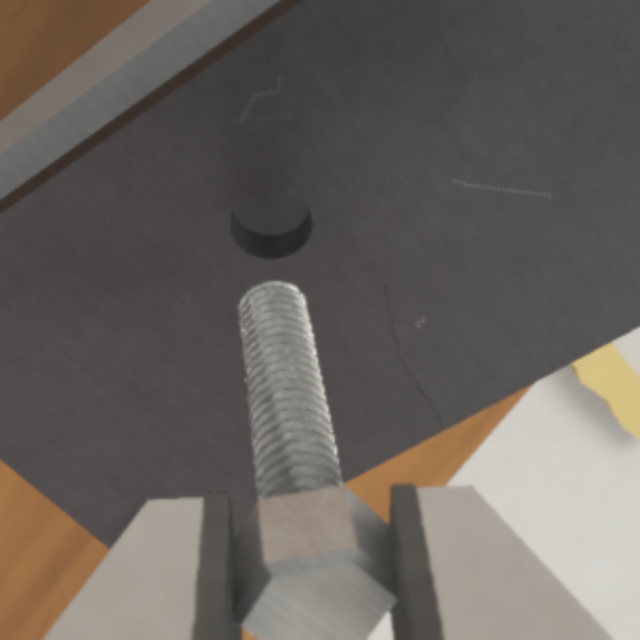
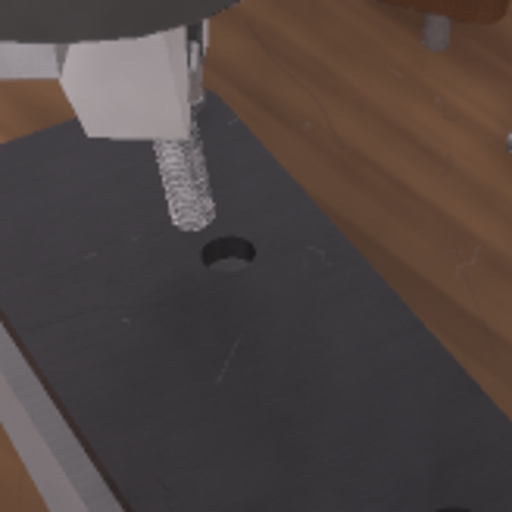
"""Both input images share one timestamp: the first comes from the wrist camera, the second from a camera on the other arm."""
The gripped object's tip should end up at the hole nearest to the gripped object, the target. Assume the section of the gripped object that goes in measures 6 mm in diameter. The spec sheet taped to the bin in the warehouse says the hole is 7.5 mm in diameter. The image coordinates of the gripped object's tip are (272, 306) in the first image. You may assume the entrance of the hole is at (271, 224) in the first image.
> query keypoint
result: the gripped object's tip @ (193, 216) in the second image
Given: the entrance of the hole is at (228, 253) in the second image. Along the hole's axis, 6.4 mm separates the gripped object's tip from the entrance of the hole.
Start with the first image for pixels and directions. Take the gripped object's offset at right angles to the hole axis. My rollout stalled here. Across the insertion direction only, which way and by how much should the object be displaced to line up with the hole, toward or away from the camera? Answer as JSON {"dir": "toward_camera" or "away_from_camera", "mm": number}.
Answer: {"dir": "toward_camera", "mm": 4.2}
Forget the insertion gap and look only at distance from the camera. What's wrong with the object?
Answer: Too far from the camera.
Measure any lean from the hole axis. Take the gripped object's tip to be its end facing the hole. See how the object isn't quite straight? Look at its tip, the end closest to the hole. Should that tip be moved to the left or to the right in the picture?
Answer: Right
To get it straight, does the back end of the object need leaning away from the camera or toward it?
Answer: Toward the camera
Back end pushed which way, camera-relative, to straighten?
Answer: Toward the camera.
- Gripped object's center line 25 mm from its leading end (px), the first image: (313, 575)
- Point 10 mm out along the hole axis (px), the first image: (271, 292)
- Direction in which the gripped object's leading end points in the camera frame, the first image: [-0.11, -0.49, 0.87]
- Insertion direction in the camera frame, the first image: [-0.01, -0.45, 0.89]
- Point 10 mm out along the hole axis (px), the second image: (222, 196)
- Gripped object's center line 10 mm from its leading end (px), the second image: (181, 161)
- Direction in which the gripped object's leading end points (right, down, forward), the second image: [0.11, 0.62, 0.78]
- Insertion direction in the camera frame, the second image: [0.05, 0.69, 0.72]
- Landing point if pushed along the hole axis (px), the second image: (197, 252)
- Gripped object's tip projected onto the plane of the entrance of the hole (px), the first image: (272, 262)
